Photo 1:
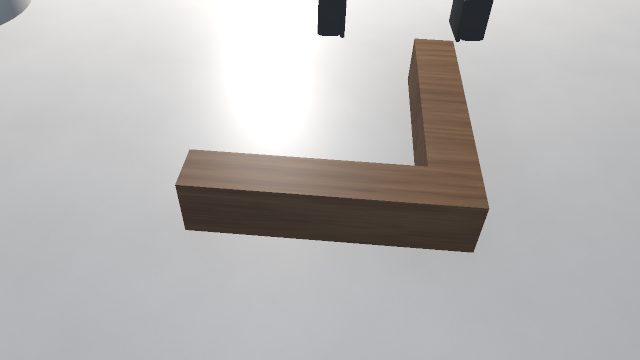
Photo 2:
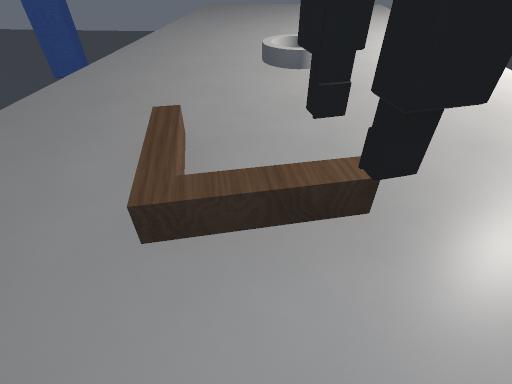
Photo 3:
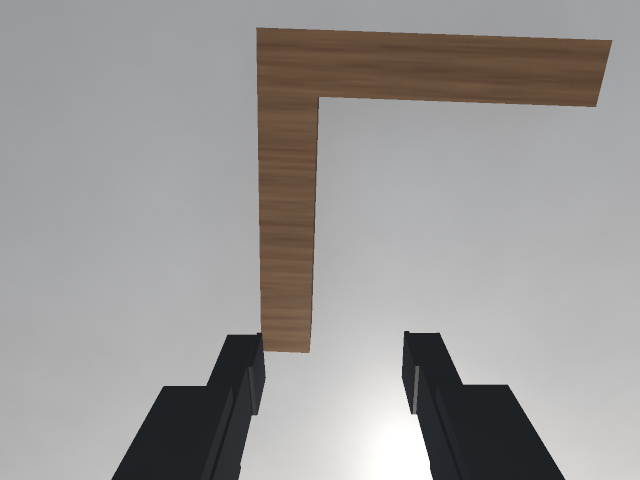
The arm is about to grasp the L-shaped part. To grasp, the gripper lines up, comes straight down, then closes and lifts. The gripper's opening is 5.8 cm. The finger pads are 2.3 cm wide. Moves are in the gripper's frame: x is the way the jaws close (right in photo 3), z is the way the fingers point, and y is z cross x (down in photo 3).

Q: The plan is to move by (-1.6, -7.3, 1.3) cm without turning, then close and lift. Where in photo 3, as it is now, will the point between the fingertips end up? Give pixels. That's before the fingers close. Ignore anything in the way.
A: (289, 175)

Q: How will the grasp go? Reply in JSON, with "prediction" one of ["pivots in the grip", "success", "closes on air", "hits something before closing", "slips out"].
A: {"prediction": "success"}

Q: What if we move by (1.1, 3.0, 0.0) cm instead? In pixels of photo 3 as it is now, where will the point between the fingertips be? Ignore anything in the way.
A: (358, 413)

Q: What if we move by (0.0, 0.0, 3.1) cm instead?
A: (332, 317)

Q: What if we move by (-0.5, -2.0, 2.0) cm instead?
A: (320, 289)

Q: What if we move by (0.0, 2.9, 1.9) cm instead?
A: (333, 382)
